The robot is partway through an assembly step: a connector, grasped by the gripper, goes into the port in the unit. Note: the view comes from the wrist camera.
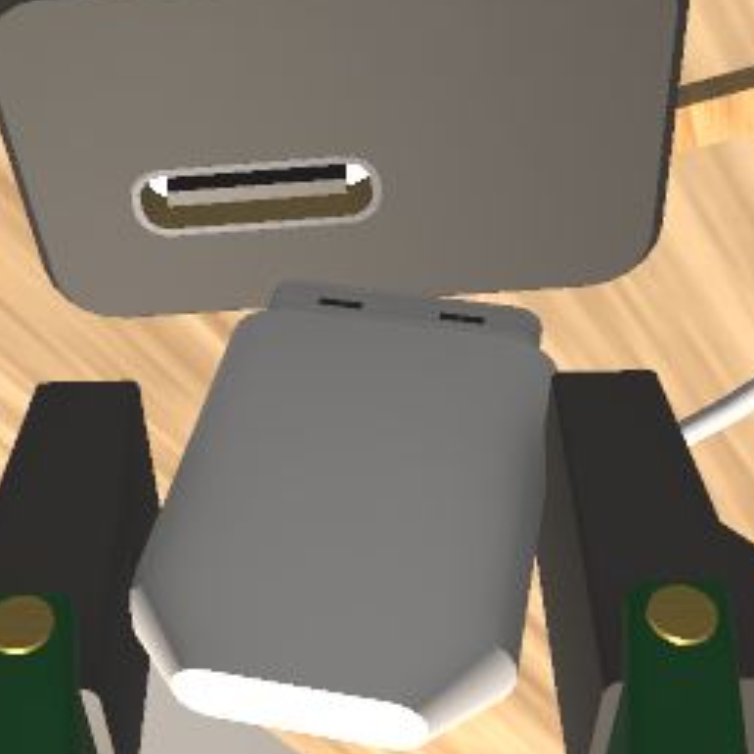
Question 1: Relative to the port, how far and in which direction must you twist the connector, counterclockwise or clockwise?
Twist it 4° counterclockwise.
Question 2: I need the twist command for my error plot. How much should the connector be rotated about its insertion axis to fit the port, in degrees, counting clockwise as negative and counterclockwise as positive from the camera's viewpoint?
4°
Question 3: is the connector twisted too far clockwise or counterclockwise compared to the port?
clockwise
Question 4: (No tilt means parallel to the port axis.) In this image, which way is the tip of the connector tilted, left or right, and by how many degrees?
Right, 12 degrees
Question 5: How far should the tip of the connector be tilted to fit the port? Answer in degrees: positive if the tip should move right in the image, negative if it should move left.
-12°
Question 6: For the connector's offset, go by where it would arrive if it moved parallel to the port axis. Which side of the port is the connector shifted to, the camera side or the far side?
The camera side, 7.5 mm.
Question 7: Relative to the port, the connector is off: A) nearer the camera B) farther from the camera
A
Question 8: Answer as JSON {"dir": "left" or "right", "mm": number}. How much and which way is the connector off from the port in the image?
{"dir": "right", "mm": 15.9}
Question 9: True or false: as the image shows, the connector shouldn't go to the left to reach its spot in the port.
False
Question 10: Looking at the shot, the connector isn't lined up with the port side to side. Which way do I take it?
Left
